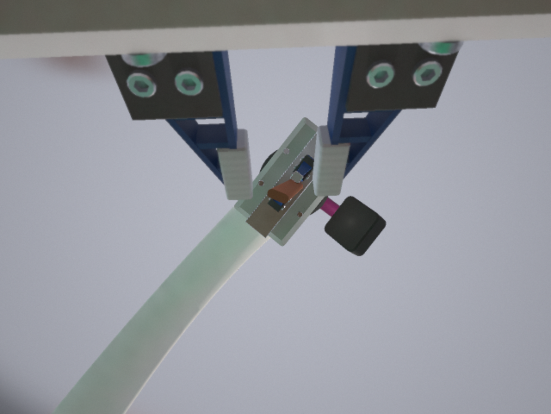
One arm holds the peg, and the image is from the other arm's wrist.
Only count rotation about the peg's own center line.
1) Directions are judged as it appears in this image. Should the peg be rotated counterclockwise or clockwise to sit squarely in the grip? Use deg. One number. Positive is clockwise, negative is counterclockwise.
17
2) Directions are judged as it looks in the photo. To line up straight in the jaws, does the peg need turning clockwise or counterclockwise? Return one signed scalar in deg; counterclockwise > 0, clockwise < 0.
-17
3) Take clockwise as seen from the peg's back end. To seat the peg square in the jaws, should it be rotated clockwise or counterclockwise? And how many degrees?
counterclockwise, 17°
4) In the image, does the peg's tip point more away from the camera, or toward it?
toward
